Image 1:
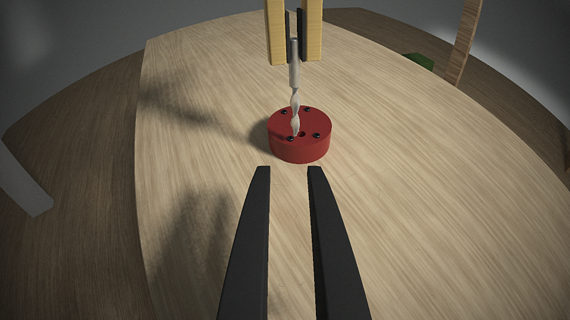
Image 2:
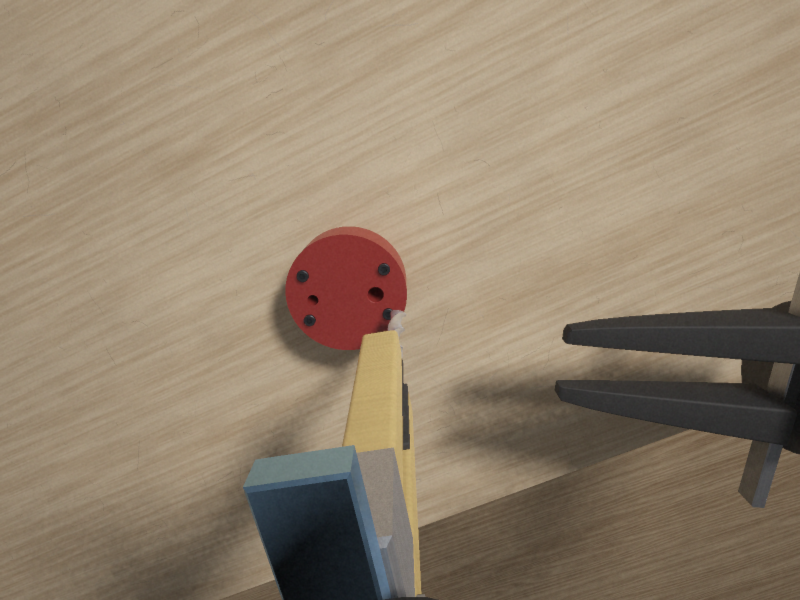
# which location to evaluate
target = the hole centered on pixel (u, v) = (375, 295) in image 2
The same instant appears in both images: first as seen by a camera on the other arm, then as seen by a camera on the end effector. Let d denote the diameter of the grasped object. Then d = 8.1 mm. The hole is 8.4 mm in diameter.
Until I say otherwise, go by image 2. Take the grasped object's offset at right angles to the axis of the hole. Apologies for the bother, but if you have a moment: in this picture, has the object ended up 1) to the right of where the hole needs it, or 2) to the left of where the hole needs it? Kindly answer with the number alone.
1
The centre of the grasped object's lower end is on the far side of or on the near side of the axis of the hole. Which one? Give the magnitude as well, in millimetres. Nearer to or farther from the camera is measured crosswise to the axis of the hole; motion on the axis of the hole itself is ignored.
far side, 5.2 mm
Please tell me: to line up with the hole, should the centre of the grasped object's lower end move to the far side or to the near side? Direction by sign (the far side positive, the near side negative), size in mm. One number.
-5.2
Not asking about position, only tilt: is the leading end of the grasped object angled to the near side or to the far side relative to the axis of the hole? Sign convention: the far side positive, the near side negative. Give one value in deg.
0
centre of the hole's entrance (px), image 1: (300, 133)
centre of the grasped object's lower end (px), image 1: (295, 133)
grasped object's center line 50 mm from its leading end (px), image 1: (294, 81)
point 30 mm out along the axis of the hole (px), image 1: (301, 107)
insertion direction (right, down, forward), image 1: [0.04, 0.67, 0.74]
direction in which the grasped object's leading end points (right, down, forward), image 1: [0.04, 0.71, 0.70]
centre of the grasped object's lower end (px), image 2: (398, 313)
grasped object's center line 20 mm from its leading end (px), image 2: (396, 328)
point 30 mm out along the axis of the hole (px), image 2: (372, 315)
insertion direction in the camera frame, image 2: [0.00, -0.32, 0.95]
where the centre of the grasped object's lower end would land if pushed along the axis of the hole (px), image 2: (398, 306)
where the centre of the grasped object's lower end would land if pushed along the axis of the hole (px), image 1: (295, 143)
